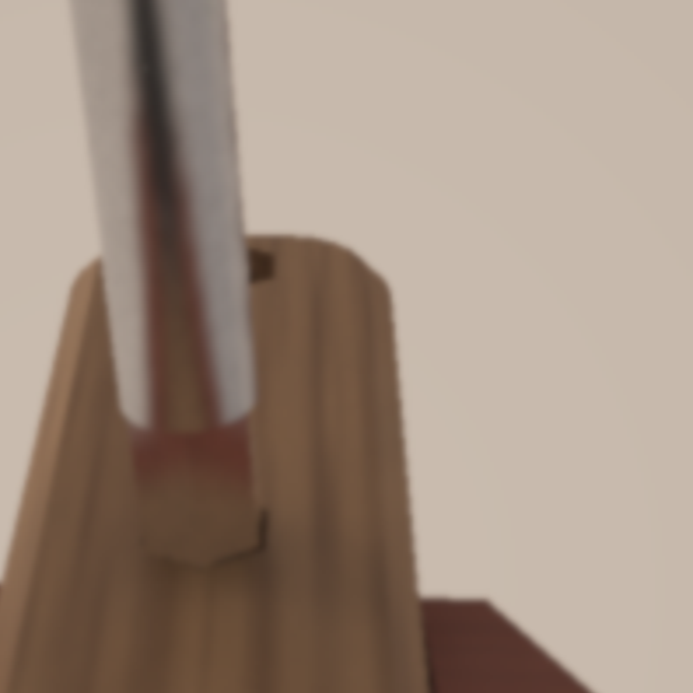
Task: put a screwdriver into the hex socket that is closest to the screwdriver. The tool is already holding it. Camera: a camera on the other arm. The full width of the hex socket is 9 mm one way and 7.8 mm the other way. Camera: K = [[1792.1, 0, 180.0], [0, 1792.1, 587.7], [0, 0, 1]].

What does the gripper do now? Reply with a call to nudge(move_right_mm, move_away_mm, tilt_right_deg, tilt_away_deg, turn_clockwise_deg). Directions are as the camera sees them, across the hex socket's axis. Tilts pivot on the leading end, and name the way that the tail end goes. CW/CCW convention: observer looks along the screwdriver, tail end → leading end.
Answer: nudge(0.1, 1.7, 6, 0, 0)
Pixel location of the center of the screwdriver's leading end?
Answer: x=203, y=536
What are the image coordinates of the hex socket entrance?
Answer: x=205, y=527
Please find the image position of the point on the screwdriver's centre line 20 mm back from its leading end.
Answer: x=173, y=242
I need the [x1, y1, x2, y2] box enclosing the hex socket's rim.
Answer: [142, 491, 267, 565]
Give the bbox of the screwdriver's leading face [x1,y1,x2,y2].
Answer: [153, 507, 252, 567]
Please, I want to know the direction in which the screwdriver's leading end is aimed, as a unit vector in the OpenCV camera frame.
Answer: [0.09, 0.81, 0.58]
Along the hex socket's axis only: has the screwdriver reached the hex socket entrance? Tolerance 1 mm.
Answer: Yes
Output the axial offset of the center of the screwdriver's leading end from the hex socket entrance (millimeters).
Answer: 0.5
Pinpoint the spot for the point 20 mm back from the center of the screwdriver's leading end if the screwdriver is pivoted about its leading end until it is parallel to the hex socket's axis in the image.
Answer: x=207, y=240
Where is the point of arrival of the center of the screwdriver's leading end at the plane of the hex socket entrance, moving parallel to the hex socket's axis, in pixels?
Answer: x=203, y=542
